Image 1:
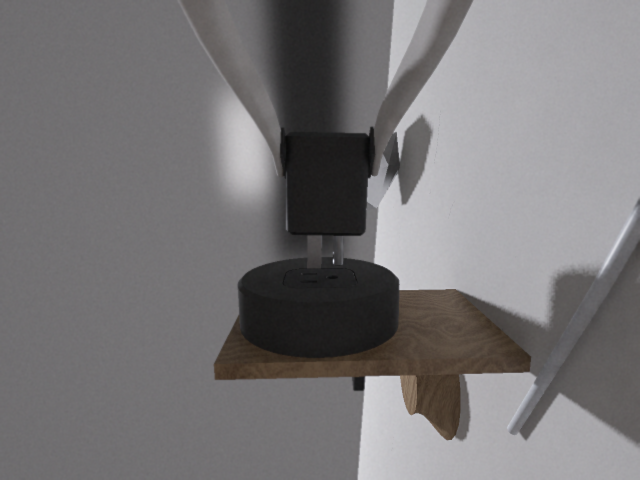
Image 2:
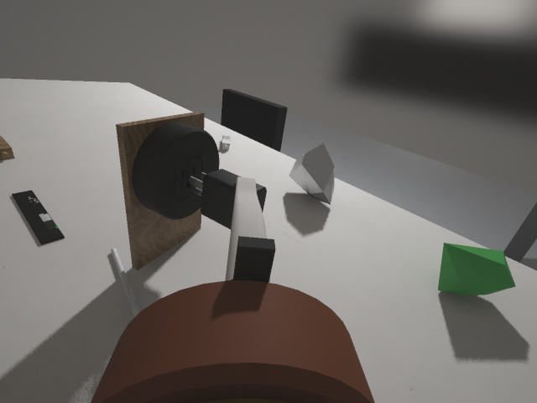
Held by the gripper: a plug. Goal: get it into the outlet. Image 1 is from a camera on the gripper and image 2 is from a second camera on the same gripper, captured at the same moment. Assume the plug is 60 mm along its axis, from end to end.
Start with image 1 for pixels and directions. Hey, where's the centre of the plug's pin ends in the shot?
(325, 264)
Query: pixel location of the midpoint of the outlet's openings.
(319, 277)
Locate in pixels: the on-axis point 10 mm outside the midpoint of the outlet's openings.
(319, 256)
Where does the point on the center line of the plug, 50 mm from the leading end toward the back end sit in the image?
(327, 155)
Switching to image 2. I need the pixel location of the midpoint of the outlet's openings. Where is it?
(189, 178)
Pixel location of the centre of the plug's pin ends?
(195, 183)
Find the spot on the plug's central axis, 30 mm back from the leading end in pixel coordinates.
(224, 197)
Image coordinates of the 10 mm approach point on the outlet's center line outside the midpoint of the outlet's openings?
(198, 181)
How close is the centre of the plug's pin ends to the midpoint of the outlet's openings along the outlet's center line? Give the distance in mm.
6.2 mm
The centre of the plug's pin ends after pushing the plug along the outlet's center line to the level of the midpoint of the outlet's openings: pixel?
(189, 181)
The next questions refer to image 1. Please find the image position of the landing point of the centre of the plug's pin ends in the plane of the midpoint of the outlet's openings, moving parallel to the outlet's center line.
(325, 277)
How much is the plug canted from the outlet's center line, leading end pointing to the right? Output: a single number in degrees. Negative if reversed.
-2
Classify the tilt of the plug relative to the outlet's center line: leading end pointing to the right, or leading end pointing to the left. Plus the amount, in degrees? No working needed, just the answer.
left, 2°
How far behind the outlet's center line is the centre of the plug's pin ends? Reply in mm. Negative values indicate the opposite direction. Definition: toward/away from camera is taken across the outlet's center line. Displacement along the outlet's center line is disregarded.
+0.2
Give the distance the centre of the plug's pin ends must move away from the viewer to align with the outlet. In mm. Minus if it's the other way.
-0.2
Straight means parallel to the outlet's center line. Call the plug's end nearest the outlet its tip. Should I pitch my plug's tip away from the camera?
No.
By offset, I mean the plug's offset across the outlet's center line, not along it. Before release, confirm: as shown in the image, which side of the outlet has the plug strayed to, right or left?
Right
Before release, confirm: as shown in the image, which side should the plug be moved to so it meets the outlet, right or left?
Left
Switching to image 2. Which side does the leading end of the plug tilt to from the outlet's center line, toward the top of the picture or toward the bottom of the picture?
up
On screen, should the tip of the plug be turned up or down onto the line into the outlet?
down
